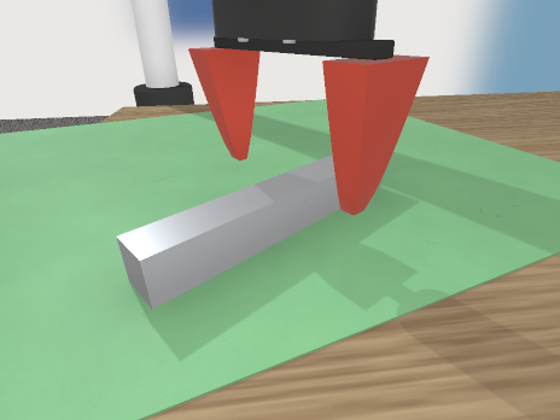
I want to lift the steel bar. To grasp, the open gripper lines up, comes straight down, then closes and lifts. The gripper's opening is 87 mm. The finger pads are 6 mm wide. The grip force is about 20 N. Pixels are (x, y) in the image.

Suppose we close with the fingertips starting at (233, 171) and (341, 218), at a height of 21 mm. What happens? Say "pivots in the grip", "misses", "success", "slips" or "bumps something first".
success
